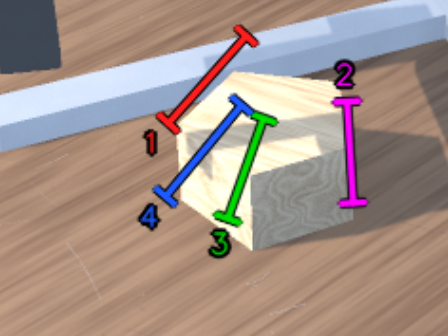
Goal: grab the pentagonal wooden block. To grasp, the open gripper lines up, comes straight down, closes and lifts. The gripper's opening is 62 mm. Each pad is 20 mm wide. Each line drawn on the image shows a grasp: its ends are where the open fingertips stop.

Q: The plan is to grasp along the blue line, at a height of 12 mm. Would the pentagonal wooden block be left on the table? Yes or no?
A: No
